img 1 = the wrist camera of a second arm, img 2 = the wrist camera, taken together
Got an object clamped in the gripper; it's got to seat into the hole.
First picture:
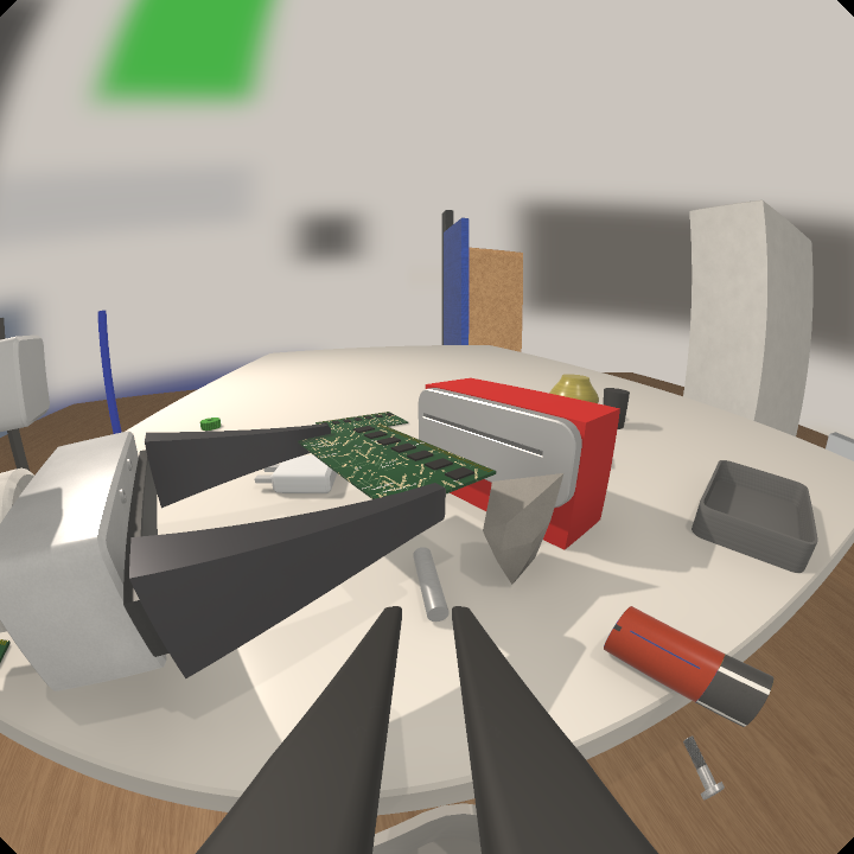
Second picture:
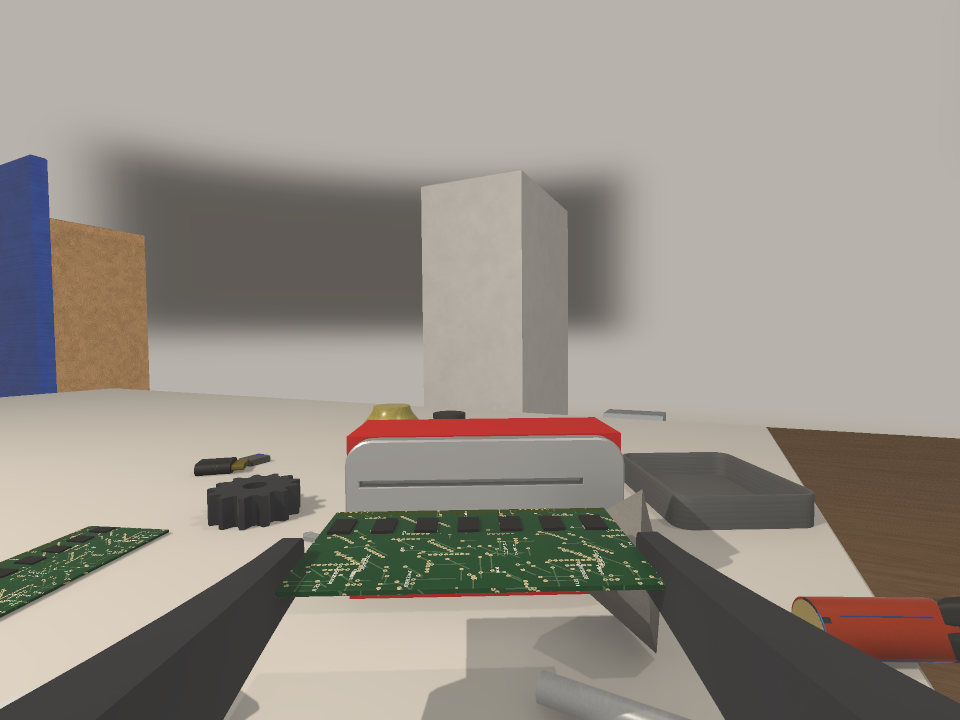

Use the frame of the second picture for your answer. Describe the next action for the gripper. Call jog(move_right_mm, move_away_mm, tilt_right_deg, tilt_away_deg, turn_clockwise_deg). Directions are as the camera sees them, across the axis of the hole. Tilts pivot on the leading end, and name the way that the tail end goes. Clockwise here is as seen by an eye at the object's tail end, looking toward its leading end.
jog(0.4, 0.0, 0, 0, 0)
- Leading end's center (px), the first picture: (428, 444)
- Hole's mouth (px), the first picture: (474, 431)
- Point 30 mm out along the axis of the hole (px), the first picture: (436, 442)
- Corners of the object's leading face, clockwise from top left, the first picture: (382, 424), (492, 469), (492, 472), (382, 426)
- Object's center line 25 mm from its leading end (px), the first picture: (389, 454)
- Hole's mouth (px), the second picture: (471, 483)
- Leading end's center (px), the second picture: (471, 511)
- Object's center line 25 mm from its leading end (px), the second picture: (471, 539)
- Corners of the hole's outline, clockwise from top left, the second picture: (362, 481), (579, 478), (579, 484), (362, 487)
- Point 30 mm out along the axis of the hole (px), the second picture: (472, 506)
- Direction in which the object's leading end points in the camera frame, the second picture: [-0.02, -0.04, 1.00]
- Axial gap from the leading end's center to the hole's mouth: 35.8 mm
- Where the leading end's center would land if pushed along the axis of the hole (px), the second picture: (470, 483)
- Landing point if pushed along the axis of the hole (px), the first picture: (473, 431)
